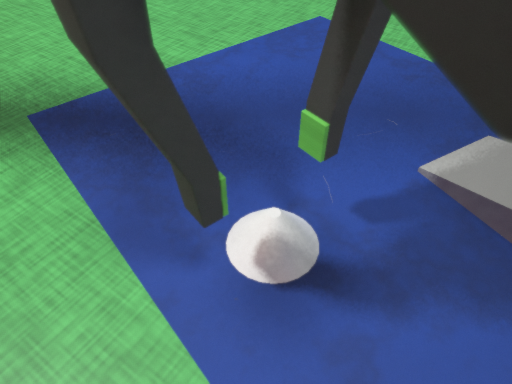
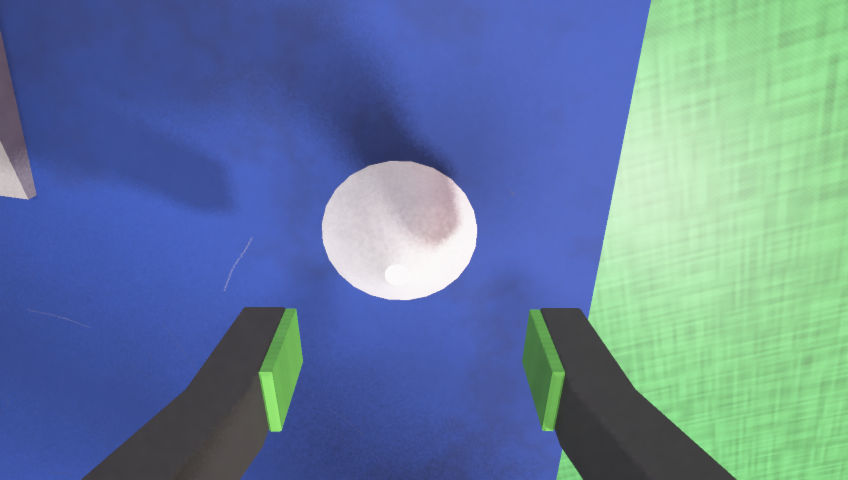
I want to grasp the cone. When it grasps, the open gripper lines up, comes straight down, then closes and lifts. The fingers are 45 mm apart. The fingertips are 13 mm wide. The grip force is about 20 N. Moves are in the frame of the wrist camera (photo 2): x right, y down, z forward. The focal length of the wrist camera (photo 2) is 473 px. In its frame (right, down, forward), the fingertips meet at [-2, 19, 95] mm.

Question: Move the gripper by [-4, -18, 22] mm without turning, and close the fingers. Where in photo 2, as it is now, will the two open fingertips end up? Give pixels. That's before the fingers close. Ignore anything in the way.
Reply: [309, 242] and [491, 243]

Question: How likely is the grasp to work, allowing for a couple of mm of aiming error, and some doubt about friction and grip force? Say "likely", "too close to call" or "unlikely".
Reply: unlikely

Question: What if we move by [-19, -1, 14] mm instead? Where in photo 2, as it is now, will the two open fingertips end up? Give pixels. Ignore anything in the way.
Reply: [231, 317] and [428, 317]
